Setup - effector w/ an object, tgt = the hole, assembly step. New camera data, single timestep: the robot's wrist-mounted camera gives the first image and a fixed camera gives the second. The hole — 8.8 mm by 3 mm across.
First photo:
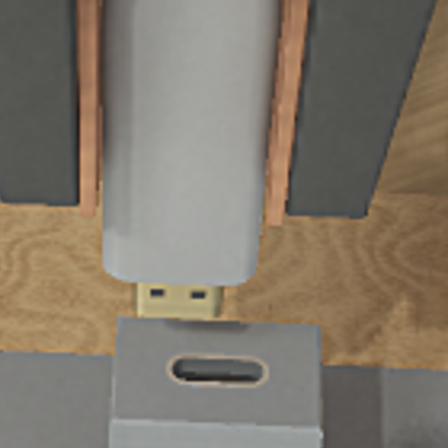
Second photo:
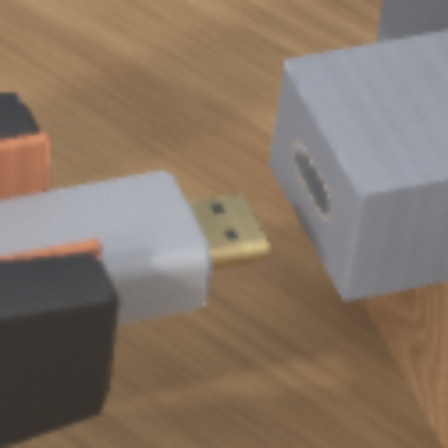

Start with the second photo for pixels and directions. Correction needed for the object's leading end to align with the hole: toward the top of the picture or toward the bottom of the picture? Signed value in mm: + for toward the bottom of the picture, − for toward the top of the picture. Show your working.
Tip at (255, 225), hole at (311, 179)
Gap along the axis ≈ 7.4 mm
Pushed straight in, it lands at (327, 211)
Its miss has a component of 33.8 px toward the bottom of the picture
Scale that way ≈ 10.34 px/mm
Offset = 33.8 / 10.34 = 3.3 mm
So: -3.3
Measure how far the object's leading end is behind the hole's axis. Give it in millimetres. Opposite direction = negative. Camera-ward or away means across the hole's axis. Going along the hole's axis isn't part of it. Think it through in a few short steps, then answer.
The second photo: tip at (255, 225), hole at (311, 179)
The first photo: tip at (177, 310), hole at (217, 370)
Let g be the gap along the axis, d the offset away from the second photo's camera, and s the offset downward in the second photo
s ≈ 3.3 mm
In the second photo it looks 6.0 mm out along the axis: 0.94 g + 0.35 d = 6.0
In the first photo it looks -4.2 mm across the axis (right is positive): 0.66 d - 0.75 s = -4.2
Solving: g = 7.4 mm, d = -2.6 mm
So: -2.6
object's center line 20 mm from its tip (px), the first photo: (185, 133)
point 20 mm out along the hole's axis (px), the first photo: (231, 209)
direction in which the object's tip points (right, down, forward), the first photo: [-0.01, 0.57, 0.82]
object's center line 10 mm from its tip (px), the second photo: (157, 243)
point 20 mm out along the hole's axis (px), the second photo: (116, 216)
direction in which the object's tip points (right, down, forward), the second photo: [0.97, -0.18, 0.18]
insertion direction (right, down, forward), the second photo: [0.97, -0.18, 0.18]
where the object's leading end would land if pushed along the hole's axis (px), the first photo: (174, 365)
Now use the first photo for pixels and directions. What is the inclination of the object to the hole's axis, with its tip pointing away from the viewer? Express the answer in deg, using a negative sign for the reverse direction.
0
